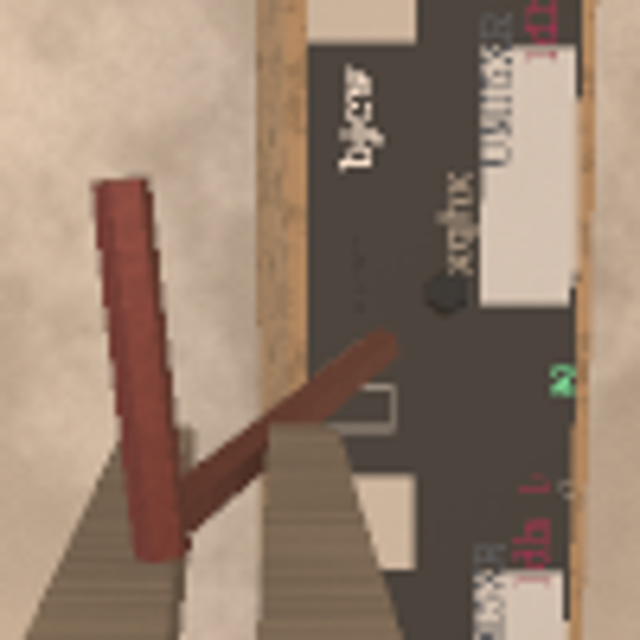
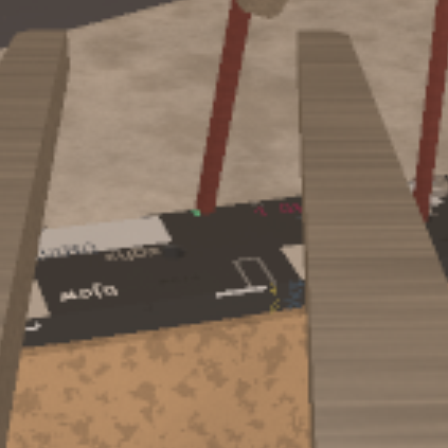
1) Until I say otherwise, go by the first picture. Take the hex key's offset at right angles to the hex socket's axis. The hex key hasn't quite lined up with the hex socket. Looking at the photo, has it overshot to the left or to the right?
It has overshot to the left.
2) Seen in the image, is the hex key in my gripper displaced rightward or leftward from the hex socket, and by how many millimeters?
Leftward, 7.9 mm
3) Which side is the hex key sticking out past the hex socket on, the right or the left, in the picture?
left
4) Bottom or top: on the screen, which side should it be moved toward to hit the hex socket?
top
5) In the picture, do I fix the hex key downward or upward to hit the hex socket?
Fix it upward in the picture.
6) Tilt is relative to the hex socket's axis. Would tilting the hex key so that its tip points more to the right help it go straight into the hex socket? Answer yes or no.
no
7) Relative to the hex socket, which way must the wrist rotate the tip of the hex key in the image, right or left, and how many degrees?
Left, 14 degrees
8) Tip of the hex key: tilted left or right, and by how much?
Right by 14°
